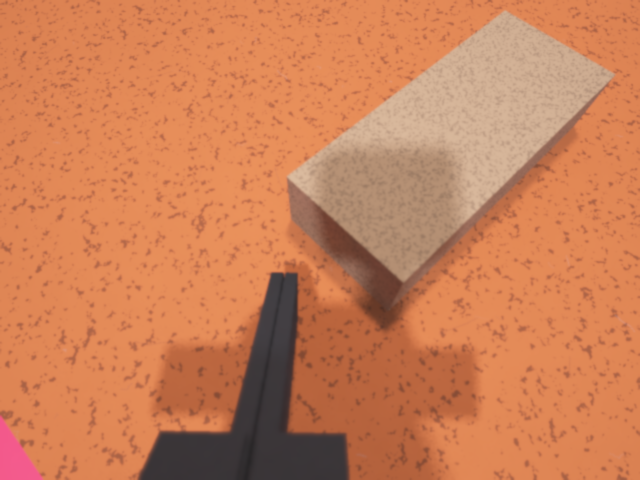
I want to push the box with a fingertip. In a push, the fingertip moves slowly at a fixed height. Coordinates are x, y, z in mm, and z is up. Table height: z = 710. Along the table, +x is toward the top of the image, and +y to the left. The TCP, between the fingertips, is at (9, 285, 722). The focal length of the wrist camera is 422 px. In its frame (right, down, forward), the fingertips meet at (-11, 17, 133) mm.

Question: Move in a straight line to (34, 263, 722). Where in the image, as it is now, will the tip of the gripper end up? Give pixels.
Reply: (351, 226)

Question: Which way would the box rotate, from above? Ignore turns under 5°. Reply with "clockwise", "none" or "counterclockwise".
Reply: none
